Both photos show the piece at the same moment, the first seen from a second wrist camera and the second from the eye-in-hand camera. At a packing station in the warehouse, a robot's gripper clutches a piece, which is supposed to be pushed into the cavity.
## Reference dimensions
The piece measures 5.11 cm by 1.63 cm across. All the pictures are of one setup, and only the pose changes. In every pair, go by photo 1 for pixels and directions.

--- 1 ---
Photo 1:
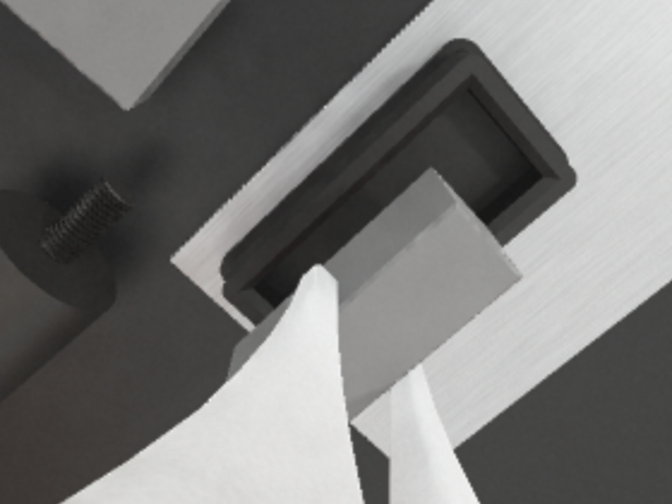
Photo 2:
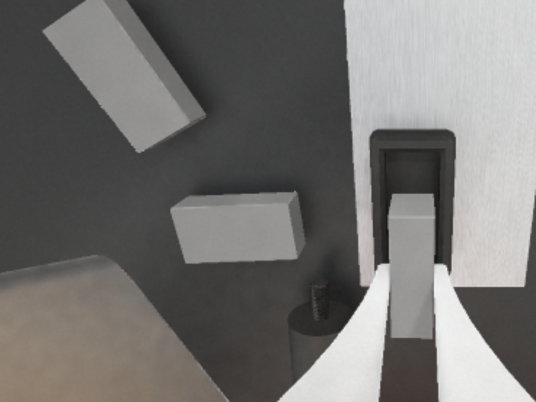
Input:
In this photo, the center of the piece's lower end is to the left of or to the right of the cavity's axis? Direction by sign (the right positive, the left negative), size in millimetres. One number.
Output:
-8.9

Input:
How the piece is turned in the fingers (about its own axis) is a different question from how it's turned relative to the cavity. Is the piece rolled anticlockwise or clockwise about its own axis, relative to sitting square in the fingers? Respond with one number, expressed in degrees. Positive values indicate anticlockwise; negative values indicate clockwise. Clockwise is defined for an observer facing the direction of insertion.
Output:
0

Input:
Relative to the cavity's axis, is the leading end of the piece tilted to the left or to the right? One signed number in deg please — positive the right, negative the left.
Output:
-1

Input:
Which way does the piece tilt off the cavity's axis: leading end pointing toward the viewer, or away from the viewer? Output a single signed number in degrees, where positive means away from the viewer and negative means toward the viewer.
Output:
1
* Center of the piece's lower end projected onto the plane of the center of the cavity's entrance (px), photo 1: (357, 273)

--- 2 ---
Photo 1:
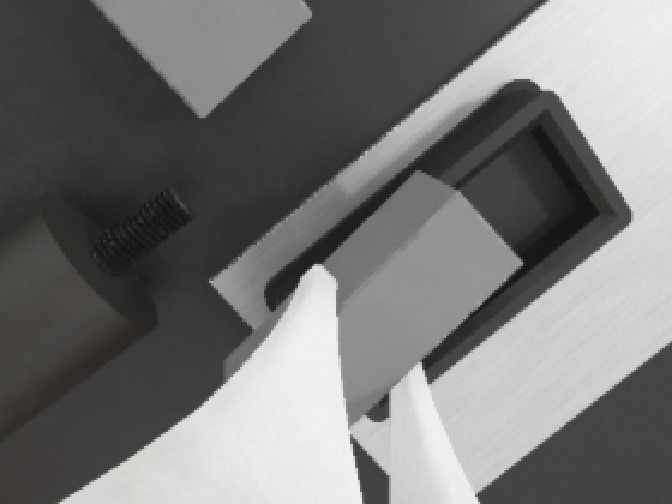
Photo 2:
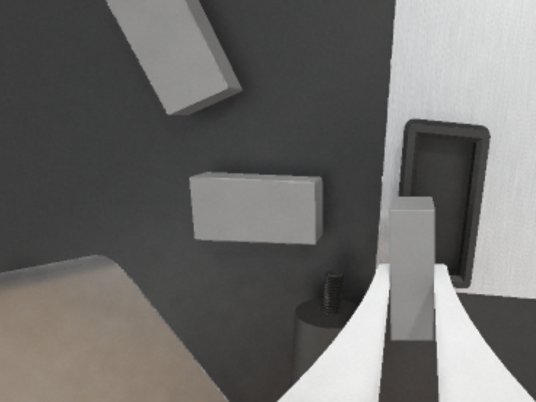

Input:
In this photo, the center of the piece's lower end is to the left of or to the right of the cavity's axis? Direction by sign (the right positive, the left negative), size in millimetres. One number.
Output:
-22.4

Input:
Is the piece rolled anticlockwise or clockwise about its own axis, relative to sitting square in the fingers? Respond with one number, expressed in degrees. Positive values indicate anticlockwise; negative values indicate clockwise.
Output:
0

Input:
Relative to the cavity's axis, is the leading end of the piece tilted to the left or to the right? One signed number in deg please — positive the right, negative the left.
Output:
0

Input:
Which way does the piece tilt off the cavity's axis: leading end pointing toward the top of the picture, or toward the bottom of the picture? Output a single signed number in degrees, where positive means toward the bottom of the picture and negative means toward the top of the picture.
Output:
0
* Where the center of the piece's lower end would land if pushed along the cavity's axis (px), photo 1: (347, 292)

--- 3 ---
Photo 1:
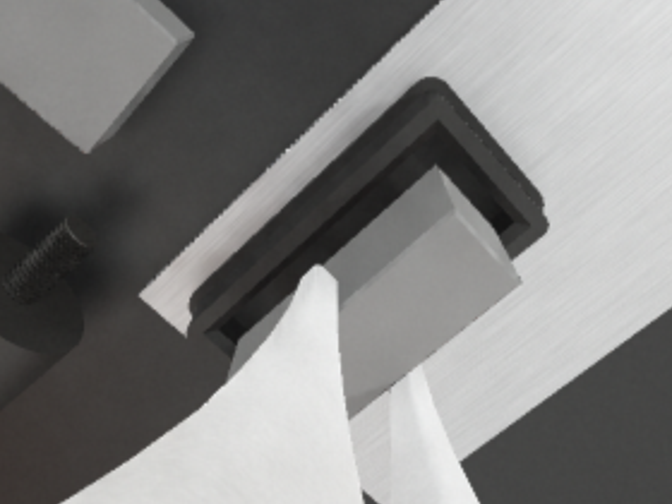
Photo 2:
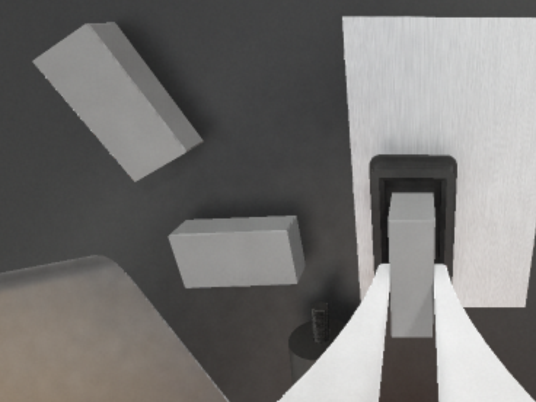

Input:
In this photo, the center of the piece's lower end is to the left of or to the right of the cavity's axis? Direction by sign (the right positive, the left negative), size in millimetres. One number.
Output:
0.0

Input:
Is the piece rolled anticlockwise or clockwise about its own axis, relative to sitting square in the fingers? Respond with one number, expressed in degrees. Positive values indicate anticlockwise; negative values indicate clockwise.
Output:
0

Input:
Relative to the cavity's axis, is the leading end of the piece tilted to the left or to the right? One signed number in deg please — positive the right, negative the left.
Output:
0

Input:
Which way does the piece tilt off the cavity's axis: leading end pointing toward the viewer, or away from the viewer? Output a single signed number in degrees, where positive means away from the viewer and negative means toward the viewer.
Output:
0
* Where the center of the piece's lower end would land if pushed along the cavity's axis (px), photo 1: (361, 281)

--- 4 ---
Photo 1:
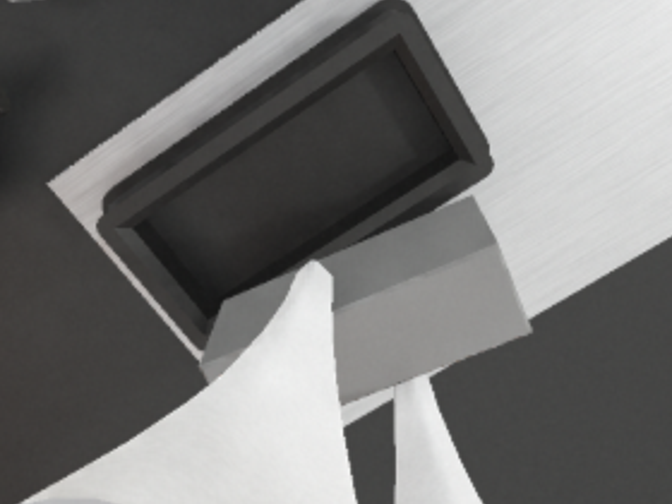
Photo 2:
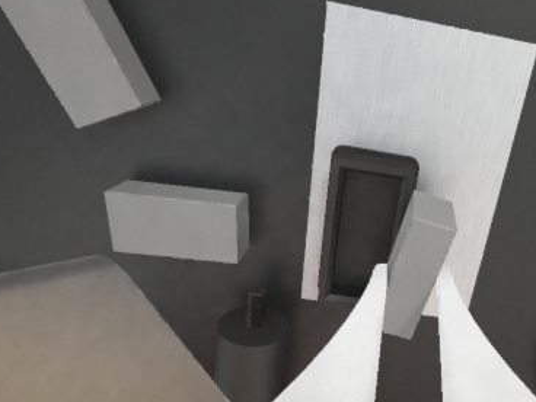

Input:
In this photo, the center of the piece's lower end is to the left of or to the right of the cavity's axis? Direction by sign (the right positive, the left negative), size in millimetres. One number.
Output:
11.1

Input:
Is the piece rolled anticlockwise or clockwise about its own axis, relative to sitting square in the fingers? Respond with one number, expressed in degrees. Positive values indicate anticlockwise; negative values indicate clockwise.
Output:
-19

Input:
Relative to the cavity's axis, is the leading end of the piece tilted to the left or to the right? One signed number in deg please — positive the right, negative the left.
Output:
3

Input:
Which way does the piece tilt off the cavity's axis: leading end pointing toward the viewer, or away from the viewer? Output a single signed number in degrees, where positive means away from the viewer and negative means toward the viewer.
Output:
0
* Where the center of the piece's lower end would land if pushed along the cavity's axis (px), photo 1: (361, 281)

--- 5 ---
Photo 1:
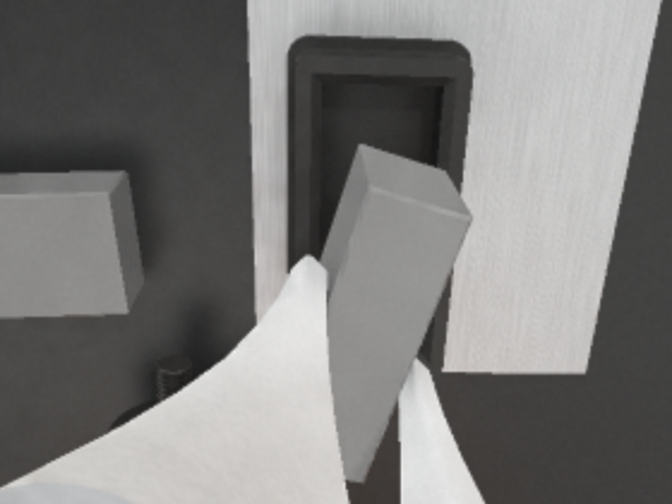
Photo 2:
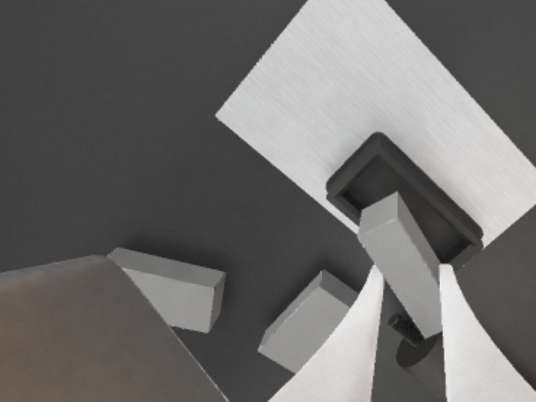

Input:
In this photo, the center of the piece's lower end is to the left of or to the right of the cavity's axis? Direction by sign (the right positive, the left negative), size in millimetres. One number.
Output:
-5.2

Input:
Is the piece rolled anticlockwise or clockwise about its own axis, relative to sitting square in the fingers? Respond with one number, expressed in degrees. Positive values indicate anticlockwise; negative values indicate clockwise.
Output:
29

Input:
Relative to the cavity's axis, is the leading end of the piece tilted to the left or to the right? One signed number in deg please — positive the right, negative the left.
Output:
-1

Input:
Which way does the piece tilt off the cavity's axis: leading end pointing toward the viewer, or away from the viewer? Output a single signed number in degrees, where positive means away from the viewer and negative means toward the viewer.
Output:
1
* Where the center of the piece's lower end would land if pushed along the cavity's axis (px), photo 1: (354, 258)

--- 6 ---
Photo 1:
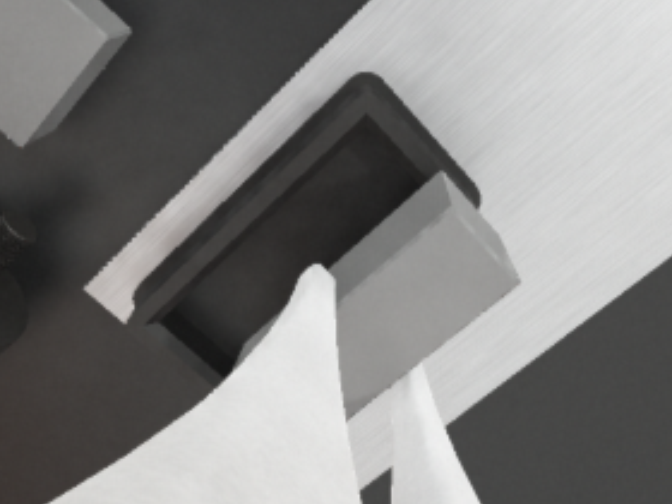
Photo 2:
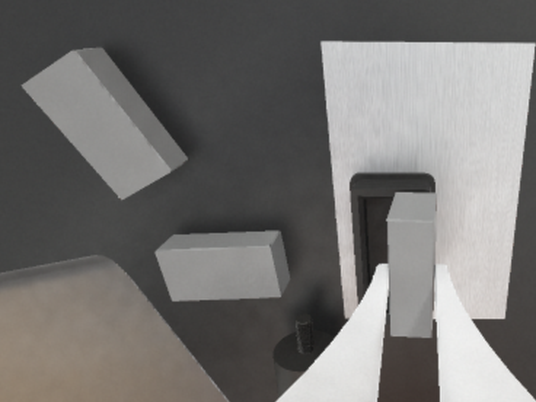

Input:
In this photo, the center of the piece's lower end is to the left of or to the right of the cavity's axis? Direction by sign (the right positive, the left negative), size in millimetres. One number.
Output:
13.7

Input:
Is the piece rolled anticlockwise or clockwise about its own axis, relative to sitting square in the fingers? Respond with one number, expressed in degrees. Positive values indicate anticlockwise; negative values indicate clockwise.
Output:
0

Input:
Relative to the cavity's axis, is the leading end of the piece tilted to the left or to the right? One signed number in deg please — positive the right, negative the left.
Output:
3

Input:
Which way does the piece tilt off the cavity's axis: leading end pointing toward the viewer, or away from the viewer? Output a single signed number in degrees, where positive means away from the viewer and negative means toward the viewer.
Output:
3
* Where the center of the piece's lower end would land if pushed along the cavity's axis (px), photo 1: (367, 282)
